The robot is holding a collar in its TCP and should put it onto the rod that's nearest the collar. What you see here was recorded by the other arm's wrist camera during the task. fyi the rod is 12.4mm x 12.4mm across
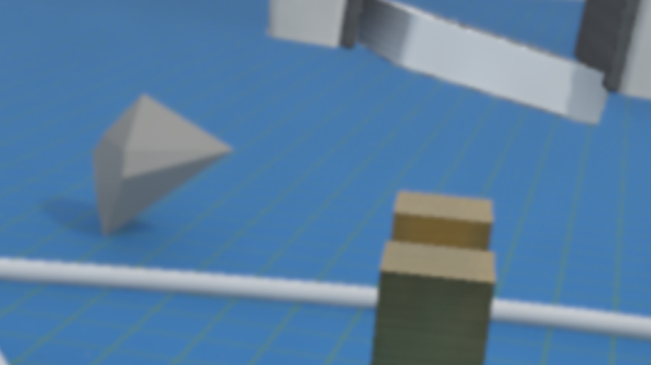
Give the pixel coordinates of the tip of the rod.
[438, 260]
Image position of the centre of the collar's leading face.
[466, 81]
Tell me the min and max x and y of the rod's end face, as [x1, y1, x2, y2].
[379, 240, 495, 282]
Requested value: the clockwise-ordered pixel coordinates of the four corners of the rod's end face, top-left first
[386, 240], [494, 252], [495, 282], [379, 270]
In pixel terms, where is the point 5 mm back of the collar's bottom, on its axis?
[483, 32]
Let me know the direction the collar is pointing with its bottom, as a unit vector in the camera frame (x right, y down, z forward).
[-0.30, 0.91, 0.29]
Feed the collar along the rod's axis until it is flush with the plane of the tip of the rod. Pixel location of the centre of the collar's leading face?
[442, 281]
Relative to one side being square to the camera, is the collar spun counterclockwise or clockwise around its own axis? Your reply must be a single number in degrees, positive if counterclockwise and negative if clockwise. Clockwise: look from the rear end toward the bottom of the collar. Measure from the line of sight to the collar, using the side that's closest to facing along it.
+20
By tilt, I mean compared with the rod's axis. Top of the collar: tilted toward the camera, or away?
Away
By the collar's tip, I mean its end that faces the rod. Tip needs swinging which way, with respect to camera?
Away from the camera.
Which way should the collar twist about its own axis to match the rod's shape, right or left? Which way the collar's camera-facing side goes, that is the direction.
Left
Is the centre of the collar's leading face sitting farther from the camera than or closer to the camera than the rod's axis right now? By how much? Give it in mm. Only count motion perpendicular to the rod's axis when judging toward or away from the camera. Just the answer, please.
8.0 mm closer
